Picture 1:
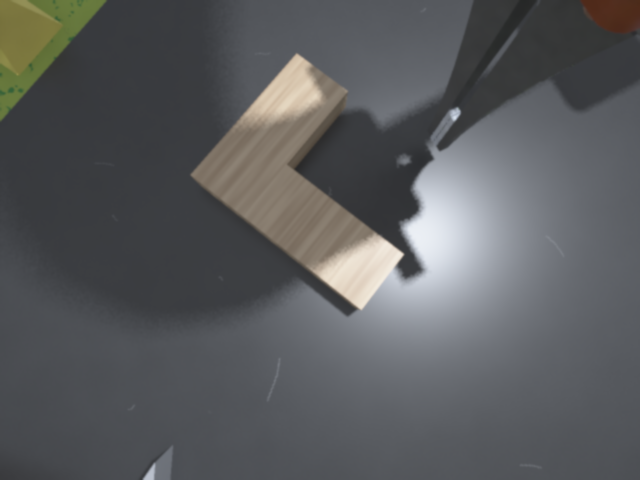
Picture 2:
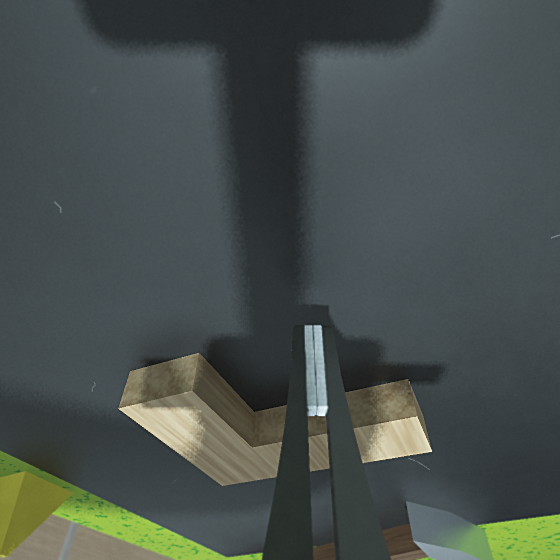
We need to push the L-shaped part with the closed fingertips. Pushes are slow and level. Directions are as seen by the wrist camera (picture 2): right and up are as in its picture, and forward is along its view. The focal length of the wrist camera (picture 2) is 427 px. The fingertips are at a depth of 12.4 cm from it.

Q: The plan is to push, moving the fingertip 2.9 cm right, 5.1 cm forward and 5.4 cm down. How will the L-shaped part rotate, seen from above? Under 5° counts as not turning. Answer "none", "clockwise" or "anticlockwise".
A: clockwise

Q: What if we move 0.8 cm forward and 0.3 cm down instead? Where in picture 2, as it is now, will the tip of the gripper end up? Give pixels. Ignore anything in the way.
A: (310, 335)

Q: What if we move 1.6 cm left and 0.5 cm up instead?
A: (257, 310)
